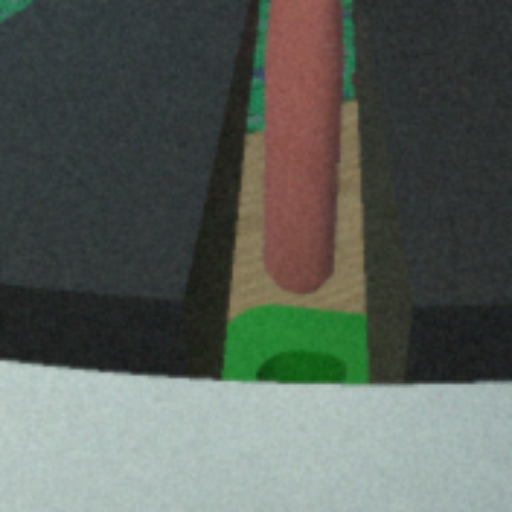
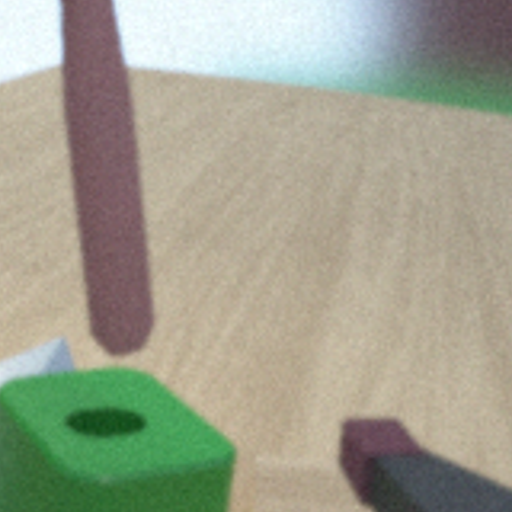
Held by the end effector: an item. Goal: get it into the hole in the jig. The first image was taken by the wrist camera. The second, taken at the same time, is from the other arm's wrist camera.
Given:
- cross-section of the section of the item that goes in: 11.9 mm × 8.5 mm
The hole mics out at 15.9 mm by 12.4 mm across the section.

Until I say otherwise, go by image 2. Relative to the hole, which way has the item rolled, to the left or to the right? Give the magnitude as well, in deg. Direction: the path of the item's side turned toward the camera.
right, 4 degrees

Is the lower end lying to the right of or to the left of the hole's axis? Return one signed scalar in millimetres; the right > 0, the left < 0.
2.3

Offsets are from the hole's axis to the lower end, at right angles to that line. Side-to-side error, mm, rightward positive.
2.3 mm

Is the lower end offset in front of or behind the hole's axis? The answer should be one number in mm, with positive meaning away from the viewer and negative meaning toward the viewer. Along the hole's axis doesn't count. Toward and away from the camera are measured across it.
-4.0

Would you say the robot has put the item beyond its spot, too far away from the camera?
No

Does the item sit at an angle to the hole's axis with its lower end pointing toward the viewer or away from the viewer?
away
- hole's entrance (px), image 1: [301, 372]
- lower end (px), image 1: [298, 283]
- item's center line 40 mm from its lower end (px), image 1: [304, 80]
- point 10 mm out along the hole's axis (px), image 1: [294, 328]
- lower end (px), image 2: [125, 349]
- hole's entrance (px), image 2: [106, 422]
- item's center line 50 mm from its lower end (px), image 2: [94, 68]
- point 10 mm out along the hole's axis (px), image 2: [110, 372]
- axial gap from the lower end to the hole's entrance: 16.2 mm
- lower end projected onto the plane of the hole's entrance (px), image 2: [118, 432]
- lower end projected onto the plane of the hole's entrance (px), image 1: [309, 357]
